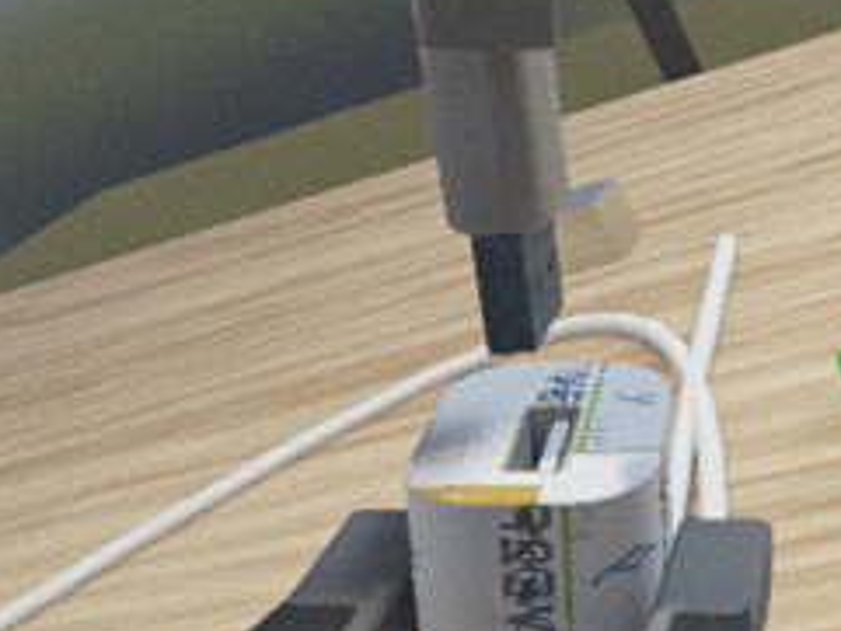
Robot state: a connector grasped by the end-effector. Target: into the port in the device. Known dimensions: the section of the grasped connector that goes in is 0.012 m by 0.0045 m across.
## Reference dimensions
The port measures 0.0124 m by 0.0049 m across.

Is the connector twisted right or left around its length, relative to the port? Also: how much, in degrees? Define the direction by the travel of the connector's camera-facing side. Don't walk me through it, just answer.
left, 4°

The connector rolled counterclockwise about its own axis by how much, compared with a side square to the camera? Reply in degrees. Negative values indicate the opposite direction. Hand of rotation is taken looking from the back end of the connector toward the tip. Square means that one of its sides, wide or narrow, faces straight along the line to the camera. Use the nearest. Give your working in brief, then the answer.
Across its tip, its midline runs from [503, 330] to [551, 328]
Square to the camera, that would run from [503, 333] to [552, 326]
So it's rolled about 16° clockwise
Final answer: -16

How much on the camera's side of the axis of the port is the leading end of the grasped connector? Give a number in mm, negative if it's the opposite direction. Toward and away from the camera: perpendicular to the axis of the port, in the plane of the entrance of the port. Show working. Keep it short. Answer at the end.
Tip at [527, 329], port at [544, 437]
Gap along the axis ≈ 9.9 mm
Pushed straight in, it lands at [533, 421]
Its miss has a component of 16.7 px farther from the camera
Scale that way ≈ 4.85 px/mm
Offset = 16.7 / 4.85 = 3.4 mm
Final answer: -3.4

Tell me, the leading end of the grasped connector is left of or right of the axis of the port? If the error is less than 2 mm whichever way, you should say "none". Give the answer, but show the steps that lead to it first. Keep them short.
Tip at [527, 329], port at [544, 437]
Gap along the axis ≈ 9.9 mm
Pushed straight in, it lands at [533, 421]
Its miss has a component of 10.3 px left
Scale that way ≈ 10.89 px/mm
Offset = 10.3 / 10.89 = 0.9 mm
Final answer: none

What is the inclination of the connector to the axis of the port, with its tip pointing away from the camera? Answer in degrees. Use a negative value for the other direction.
-2
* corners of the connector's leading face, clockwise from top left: [519, 307], [565, 305], [536, 354], [486, 356]
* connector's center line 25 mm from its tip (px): [492, 73]
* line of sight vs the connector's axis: 68°
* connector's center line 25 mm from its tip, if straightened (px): [513, 75]
